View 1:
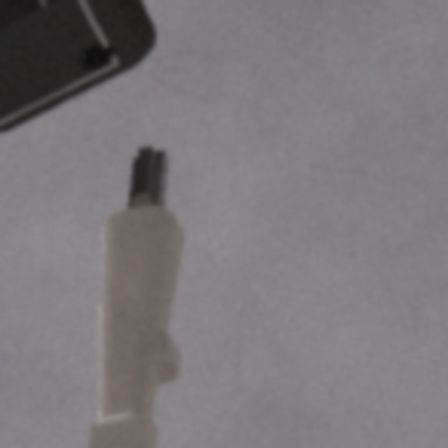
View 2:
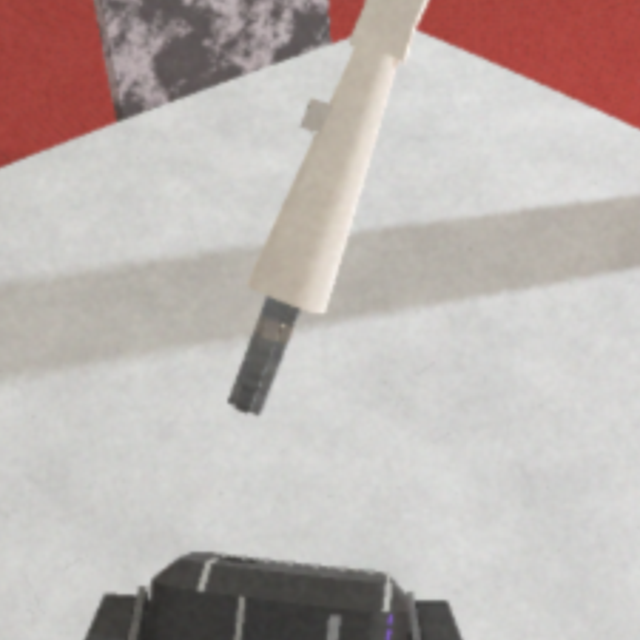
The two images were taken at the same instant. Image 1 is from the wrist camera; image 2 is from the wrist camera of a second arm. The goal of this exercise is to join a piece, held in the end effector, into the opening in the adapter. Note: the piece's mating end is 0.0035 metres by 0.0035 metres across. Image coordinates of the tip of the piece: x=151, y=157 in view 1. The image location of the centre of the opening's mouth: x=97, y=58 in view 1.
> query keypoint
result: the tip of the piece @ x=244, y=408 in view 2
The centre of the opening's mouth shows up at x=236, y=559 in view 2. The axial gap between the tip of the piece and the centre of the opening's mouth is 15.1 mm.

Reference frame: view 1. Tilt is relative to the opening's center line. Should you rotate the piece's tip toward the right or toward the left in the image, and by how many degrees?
Toward the left, 18°
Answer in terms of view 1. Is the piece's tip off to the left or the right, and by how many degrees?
The right, 18°
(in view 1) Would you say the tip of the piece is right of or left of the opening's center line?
right
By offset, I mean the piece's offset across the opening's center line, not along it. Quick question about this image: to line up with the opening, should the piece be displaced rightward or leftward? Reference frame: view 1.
It should be displaced leftward.
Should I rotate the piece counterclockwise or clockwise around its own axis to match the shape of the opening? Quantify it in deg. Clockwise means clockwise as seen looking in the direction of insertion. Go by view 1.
Unclear from this view: probably between 14 deg clockwise and 19 deg counterclockwise. I'd look again from closer, or from another side.
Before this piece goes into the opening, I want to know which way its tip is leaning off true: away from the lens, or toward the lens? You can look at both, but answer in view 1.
Away from the lens
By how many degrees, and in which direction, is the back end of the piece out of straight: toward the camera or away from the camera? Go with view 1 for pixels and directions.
15°, toward the camera
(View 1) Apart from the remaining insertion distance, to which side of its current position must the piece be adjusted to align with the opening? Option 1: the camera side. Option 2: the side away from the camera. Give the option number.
1
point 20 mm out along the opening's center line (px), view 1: x=152, y=190
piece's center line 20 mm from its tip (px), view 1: x=138, y=290
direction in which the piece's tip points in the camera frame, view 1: [0.08, -0.72, 0.69]
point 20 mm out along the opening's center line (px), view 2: x=258, y=359
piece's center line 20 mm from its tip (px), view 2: x=314, y=220
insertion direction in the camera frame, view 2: [-0.11, 0.97, -0.21]
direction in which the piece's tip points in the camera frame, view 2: [-0.34, 0.93, 0.12]
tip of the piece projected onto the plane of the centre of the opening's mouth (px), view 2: x=227, y=557
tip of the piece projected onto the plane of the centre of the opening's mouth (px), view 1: x=109, y=60
